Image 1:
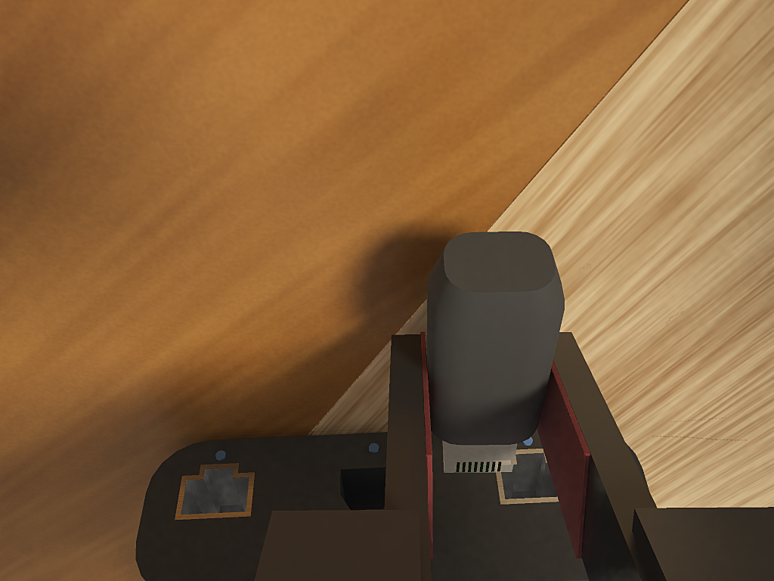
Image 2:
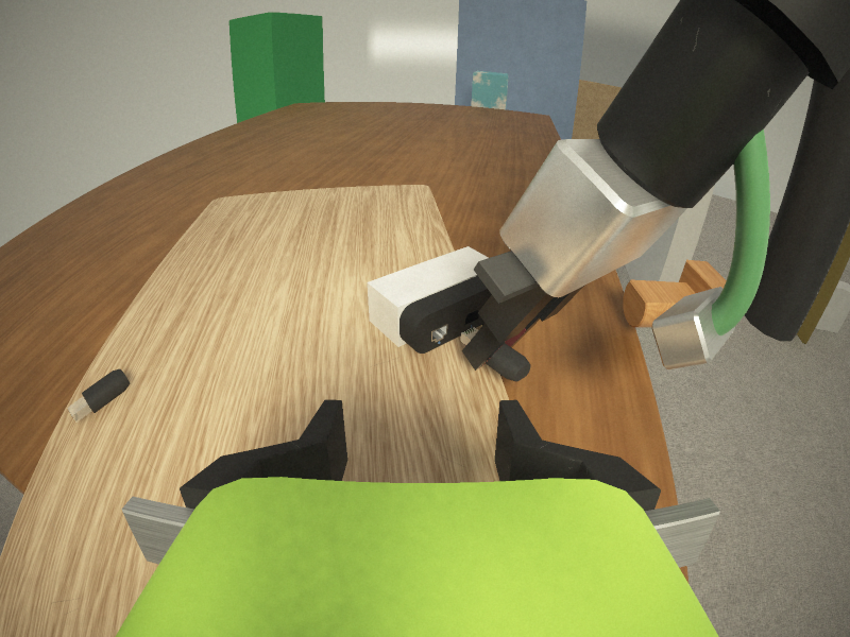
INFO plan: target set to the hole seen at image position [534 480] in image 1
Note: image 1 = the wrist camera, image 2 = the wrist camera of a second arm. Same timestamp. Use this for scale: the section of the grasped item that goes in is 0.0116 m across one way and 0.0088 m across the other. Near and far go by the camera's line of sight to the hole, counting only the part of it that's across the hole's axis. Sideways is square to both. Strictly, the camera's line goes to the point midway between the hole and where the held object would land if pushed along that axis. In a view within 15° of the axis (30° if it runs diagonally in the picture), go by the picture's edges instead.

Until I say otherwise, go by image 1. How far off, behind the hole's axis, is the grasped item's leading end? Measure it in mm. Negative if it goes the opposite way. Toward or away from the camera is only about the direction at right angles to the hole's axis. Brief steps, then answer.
Image 1: tip at (476, 455), hole at (534, 480)
Image 2: tip at (467, 333), hole at (439, 332)
Let g be the gap along the axis, d the offset away from image 1's camera, and s the offset to the right in image 1
s ≈ -10.9 mm
In image 1 it looks 1.6 mm out along the axis: 0.5 g + 0.86 d + 0.06 s = 1.6
In image 2 it looks 14.8 mm out along the axis: 0.81 g + 0.33 d - 0.48 s = 14.8
Solving: g = 14.1 mm, d = -5.6 mm
=> -5.6
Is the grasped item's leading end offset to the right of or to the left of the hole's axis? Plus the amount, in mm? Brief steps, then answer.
Tip at (476, 455), hole at (534, 480)
Gap along the axis ≈ 14.0 mm
Pushed straight in, it lands at (472, 494)
Its miss has a component of 58.9 px to the left
Scale that way ≈ 5.41 px/mm
Offset = 58.9 / 5.41 = 10.9 mm
=> 10.9 mm left
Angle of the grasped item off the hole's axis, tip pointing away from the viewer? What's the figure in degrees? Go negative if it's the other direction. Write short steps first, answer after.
If it were straight, the grasped item would be seen about 31° from end-on
It's seen about 29° from end-on
Its rear end leans 31 - 29 = 2° toward the viewer, so its tip points away from the viewer
=> +2
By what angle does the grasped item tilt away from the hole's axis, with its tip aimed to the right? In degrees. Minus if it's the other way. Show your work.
Tip at (476, 455)
30 mm back along its center line: (488, 354)
If it were straight, that would be at (486, 347)
The difference has a component of 2.7 px to the right
At about 6.98 px/mm, that's 2.7 / 6.98 = 0.4 mm
Its rear end leans asin(0.4 / 30) = 1° that way, so its tip points to the left
=> -1
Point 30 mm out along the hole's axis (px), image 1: (554, 387)
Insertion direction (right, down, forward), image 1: [0.04, 0.68, 0.73]
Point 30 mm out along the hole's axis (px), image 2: (469, 356)
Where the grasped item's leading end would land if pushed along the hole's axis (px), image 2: (453, 323)
